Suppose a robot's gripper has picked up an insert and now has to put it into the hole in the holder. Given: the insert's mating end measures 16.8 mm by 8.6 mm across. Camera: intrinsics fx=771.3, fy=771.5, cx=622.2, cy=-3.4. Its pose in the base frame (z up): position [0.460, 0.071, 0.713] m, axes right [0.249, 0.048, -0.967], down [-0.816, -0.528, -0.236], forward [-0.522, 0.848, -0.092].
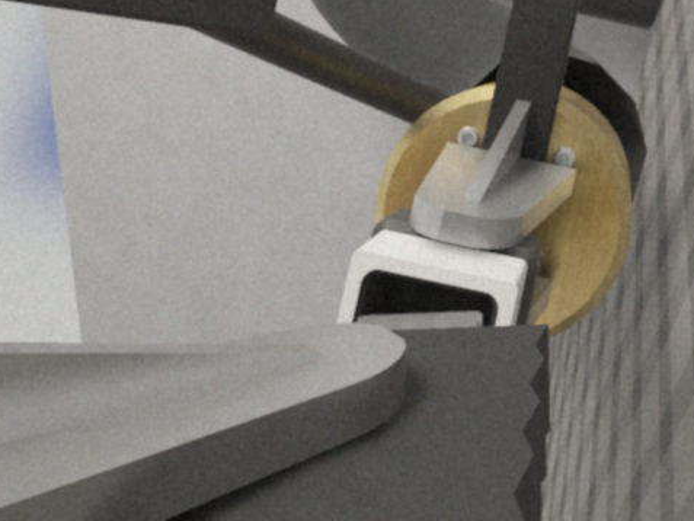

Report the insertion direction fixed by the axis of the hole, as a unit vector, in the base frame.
[-0.57, 0.81, -0.10]
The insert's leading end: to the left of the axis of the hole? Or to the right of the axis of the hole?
right
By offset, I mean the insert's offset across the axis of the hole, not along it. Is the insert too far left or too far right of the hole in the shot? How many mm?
Right, 1.8 mm
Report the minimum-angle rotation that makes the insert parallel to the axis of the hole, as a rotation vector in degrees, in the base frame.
[-3, -2, 2]
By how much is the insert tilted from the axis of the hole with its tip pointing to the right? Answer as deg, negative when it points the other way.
-3
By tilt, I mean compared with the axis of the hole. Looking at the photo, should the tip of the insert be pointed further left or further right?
It should be pointed further right.
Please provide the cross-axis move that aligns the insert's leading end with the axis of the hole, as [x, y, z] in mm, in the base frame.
[-0.5, -0.1, 1.7]
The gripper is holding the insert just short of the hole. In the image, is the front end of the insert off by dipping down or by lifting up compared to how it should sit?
up
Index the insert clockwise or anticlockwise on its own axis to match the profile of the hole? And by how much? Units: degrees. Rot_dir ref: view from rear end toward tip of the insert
clockwise, 13°
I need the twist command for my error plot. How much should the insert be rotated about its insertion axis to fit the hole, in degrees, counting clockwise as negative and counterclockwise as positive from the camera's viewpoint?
-13°
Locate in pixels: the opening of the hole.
[423, 323]
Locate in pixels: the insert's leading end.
[422, 343]
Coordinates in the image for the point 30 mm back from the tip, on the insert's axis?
[358, 476]
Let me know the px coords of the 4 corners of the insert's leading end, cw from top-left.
[363, 315], [480, 311], [481, 370], [364, 375]
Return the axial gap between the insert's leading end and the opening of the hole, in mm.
7.7 mm
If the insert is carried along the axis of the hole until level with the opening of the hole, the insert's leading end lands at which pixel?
[435, 322]
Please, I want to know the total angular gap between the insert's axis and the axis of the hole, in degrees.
4°
